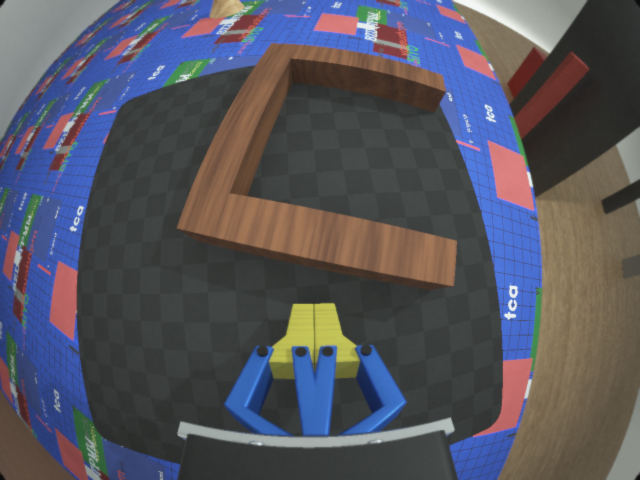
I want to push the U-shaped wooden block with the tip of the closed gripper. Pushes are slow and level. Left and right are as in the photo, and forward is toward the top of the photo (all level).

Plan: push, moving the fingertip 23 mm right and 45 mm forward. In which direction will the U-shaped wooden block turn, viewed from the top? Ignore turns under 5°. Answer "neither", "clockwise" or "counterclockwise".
counterclockwise

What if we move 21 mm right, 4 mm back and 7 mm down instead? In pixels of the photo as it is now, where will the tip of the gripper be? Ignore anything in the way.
(354, 319)

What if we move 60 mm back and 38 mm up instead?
(314, 464)

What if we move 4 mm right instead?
(322, 313)

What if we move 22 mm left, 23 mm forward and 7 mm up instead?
(268, 264)
